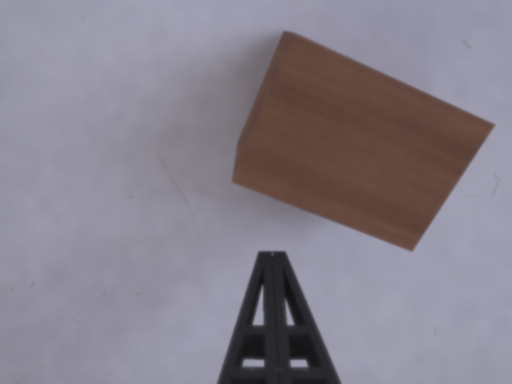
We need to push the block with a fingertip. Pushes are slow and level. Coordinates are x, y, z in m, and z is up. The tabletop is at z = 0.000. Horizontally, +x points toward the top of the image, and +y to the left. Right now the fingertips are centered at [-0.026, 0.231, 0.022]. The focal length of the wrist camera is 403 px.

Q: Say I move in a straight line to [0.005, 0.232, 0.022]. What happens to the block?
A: It slides, and turns clockwise by about 20° (seen from above).

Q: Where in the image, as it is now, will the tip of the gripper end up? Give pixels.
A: [272, 153]

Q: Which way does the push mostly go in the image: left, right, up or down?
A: up

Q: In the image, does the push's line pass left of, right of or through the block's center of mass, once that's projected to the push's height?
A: Left of it

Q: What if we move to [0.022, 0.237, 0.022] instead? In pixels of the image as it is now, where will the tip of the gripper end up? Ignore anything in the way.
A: [250, 80]
